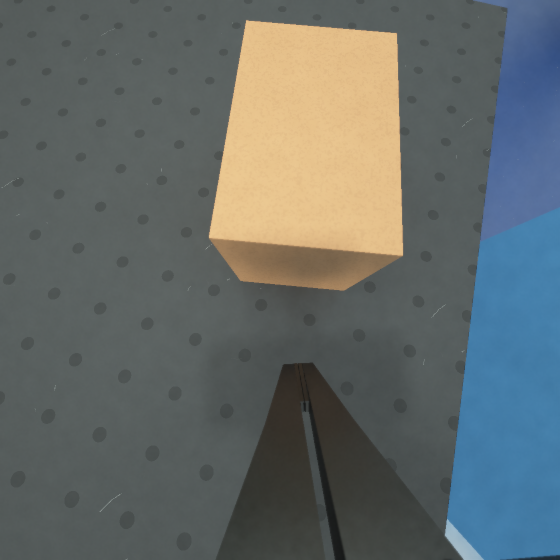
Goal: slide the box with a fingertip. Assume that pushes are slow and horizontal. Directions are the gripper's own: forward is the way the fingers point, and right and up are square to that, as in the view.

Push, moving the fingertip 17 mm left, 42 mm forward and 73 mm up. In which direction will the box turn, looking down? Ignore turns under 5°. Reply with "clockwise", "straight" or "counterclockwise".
clockwise

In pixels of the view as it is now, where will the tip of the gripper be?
(260, 221)

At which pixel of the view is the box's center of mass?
(304, 180)

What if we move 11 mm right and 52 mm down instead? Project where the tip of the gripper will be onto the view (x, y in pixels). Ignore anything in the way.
(317, 439)

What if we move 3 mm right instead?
(303, 366)
